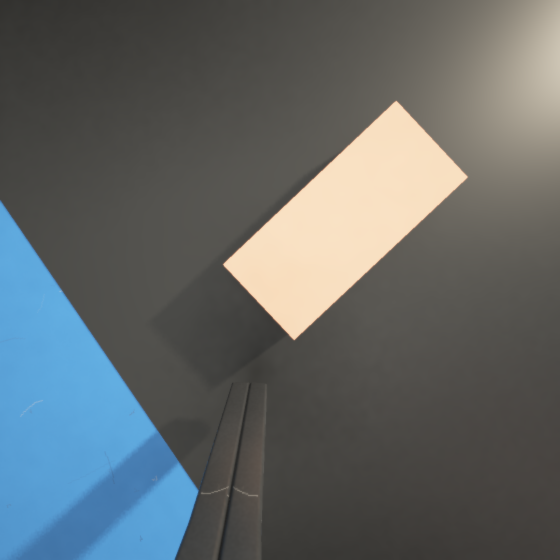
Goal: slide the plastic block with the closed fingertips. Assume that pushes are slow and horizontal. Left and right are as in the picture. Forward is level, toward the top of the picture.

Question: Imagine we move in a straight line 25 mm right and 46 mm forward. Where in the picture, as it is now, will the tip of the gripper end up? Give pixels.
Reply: [319, 263]

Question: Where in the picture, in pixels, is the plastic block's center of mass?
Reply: [340, 225]

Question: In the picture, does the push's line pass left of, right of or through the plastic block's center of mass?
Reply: Through it

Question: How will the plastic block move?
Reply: It slides along with almost no turn.

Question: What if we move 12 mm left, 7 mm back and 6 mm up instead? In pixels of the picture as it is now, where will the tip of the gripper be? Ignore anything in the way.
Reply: [213, 416]

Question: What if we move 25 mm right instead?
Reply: [317, 390]
